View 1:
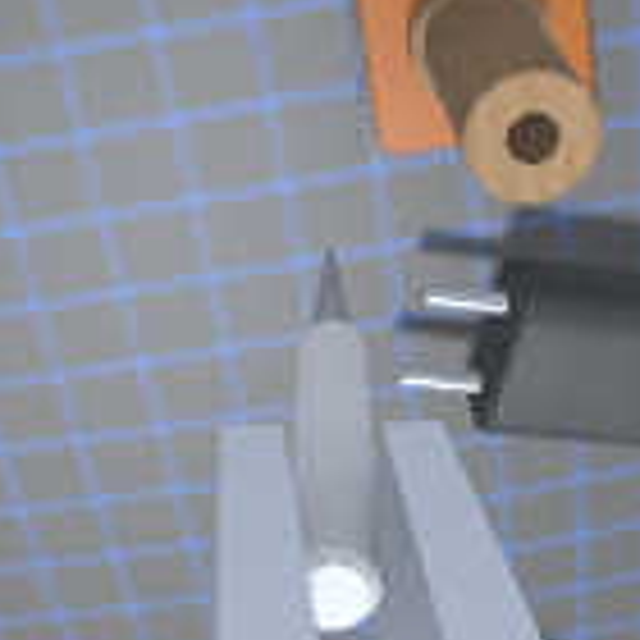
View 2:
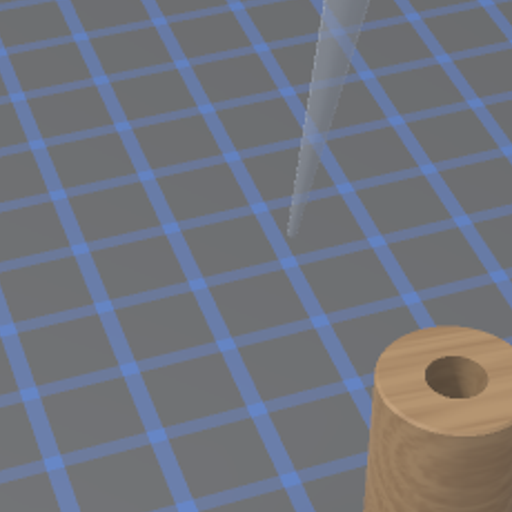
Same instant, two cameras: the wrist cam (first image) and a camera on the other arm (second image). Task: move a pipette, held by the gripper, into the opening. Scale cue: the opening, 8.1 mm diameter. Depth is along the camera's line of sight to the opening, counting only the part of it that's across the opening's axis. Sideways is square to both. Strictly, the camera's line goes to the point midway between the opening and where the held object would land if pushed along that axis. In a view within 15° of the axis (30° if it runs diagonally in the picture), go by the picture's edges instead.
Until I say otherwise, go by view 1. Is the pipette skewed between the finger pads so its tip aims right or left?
Right
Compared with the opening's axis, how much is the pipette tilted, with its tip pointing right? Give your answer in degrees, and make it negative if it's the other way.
0
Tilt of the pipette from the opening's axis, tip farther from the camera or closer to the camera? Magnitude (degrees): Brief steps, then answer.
If it were straight, the pipette would be seen about 28° from end-on
It's seen about 17° from end-on
Its rear end leans 28 - 17 = 11° closer to the camera, so its tip points farther from the camera
Answer: 11 degrees farther
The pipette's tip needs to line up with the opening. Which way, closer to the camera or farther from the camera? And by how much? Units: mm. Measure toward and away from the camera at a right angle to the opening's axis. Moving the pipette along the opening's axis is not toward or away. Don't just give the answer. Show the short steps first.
View 1: tip at (329, 252), opening at (533, 138)
View 2: tip at (291, 234), opening at (456, 377)
Let g be the gap along the axis, d the offset away from view 1's camera, and s the offset to the right in view 1
s ≈ -33.1 mm
In view 1 it looks 0.2 mm out along the axis: 0.44 g + 0.88 d + 0.17 s = 0.2
In view 2 it looks 16.1 mm out along the axis: 0.75 g - 0.4 d - 0.53 s = 16.1
Solving: g = 1.3 mm, d = 6.0 mm
Answer: 6.0 mm closer
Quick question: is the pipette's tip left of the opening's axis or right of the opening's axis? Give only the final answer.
Left
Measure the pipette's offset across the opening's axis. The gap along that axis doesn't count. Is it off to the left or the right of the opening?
left
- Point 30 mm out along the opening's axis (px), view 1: (583, 232)
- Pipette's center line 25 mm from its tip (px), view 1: (331, 307)
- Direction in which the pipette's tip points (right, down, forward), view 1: [0.13, -0.17, 0.98]
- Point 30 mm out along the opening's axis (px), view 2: (482, 179)
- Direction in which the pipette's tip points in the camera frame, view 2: [-0.26, 0.73, 0.63]
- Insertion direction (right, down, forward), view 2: [-0.09, 0.68, 0.73]
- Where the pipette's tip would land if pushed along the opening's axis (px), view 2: (291, 243)
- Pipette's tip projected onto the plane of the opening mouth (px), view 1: (329, 247)
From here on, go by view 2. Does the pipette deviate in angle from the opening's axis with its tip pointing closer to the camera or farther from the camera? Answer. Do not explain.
Closer
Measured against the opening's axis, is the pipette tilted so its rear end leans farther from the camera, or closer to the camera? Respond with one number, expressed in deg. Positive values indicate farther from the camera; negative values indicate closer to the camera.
7
